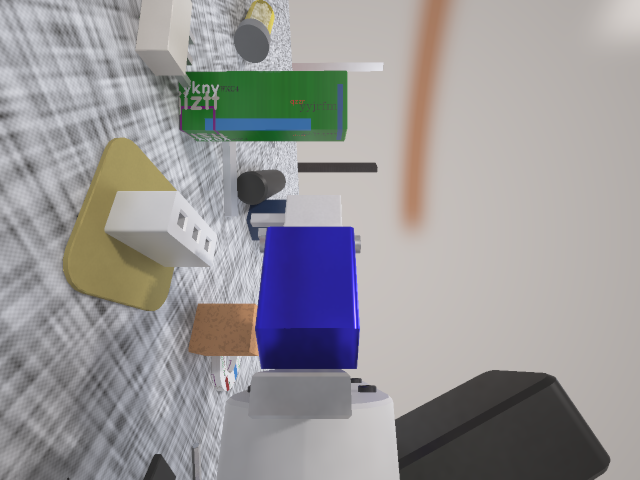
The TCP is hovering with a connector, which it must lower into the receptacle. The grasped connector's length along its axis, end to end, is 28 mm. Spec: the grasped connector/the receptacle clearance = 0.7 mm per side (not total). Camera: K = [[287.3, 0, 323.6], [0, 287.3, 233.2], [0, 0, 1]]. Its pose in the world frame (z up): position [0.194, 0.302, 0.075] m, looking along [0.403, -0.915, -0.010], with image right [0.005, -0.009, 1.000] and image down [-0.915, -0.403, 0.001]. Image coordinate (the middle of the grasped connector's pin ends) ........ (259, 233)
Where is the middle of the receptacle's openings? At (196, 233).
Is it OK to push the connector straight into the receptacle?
Yes. It's lined up and straight, so push it straight in.
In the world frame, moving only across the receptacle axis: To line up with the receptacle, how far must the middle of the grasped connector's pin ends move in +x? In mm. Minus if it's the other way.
0
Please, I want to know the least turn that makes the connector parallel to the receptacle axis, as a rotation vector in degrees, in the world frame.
[0, 0, 0]
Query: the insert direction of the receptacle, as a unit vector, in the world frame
[0.00, 0.00, -1.00]
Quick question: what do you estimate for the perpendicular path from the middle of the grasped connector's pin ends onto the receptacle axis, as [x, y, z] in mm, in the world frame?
[0.0, -0.1, 0.0]
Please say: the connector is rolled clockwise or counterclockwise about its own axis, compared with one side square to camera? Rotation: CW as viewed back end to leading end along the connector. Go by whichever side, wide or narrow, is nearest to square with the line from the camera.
Clockwise
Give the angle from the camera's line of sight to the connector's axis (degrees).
77
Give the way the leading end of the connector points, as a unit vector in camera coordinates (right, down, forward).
[-1.00, 0.00, 0.00]
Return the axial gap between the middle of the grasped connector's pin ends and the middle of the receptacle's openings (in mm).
25
